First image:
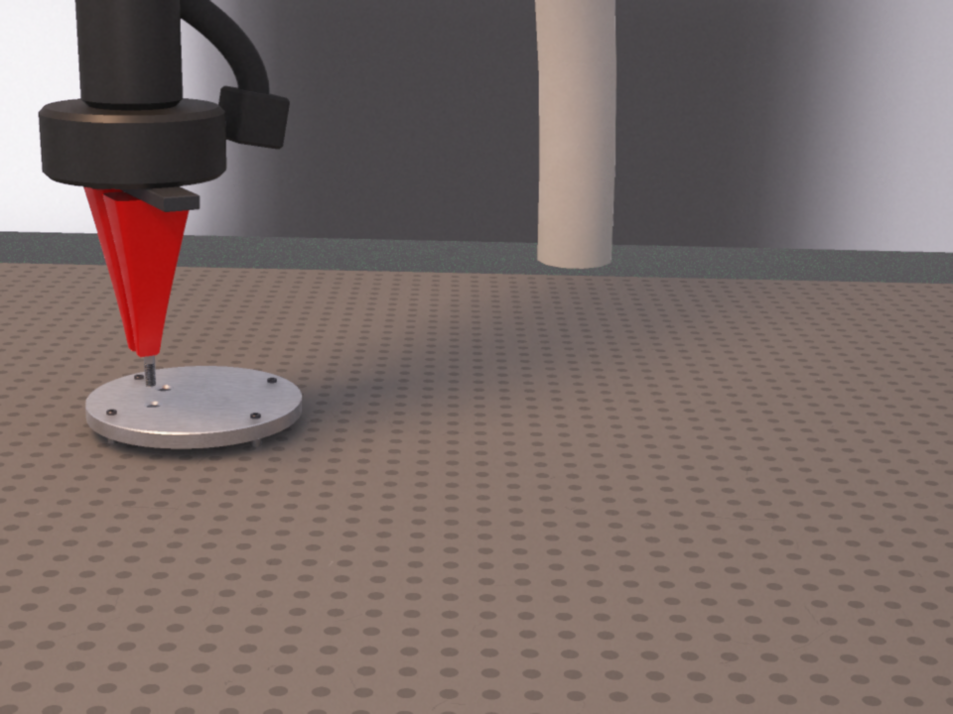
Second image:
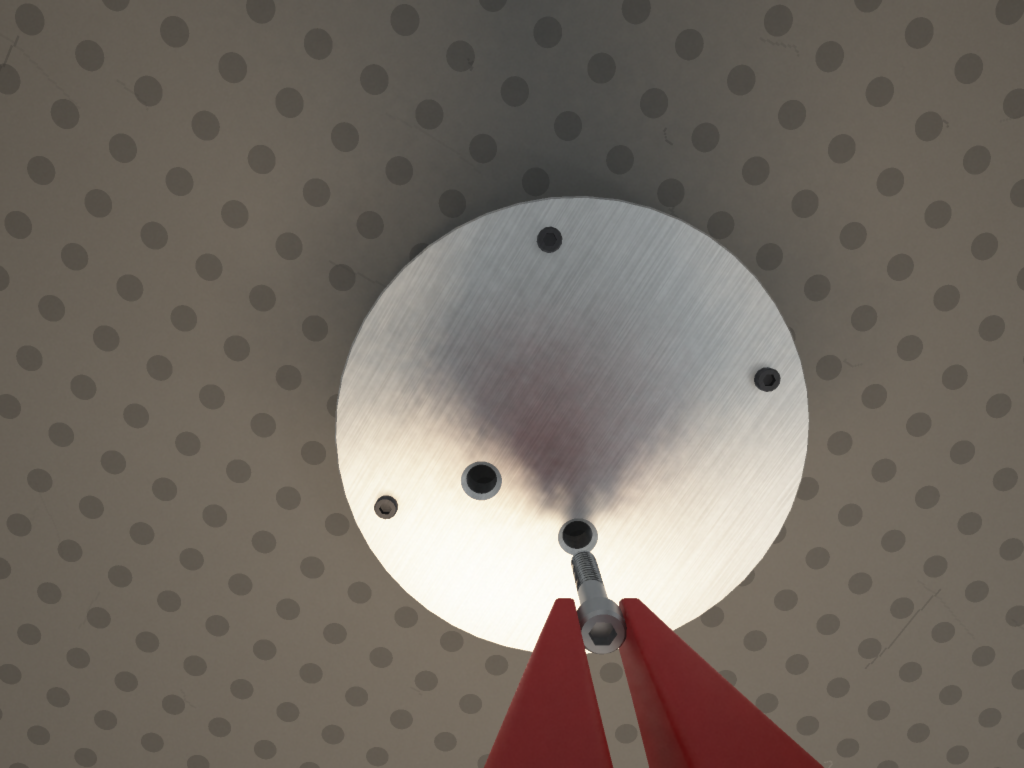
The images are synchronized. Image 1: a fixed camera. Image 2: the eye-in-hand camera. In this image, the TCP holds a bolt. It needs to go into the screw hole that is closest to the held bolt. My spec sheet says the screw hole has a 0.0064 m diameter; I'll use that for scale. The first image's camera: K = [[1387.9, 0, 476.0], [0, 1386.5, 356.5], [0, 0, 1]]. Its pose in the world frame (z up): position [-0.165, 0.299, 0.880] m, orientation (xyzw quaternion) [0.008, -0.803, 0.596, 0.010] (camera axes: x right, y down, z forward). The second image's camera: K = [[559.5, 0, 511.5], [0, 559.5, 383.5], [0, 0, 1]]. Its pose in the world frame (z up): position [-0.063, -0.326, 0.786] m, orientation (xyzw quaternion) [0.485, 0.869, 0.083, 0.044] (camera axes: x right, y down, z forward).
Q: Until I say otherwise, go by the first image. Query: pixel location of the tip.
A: [150, 385]
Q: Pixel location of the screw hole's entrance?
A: [152, 404]
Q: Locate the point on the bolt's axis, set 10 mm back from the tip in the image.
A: [149, 364]
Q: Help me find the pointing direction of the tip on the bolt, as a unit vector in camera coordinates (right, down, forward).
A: [-0.03, 0.96, 0.29]
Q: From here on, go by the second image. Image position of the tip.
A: [583, 561]
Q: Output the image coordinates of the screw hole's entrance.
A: [577, 537]
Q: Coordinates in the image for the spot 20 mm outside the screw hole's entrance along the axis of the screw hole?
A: [591, 589]
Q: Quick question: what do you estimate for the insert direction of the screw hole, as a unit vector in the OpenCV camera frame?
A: [0.00, -0.19, 0.98]
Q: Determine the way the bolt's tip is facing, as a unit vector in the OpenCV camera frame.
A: [-0.01, -0.19, 0.98]
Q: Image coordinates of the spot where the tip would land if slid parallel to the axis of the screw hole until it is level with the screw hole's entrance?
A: [577, 540]
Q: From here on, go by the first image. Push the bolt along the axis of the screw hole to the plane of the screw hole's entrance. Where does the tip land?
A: [151, 404]
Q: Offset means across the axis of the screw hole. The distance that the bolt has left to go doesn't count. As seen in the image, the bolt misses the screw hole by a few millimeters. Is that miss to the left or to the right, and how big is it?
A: To the left, 1 mm
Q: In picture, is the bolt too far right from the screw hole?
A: No
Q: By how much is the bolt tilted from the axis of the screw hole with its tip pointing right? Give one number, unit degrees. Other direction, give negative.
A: 0
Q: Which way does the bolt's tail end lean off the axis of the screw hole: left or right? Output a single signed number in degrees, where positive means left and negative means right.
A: 0
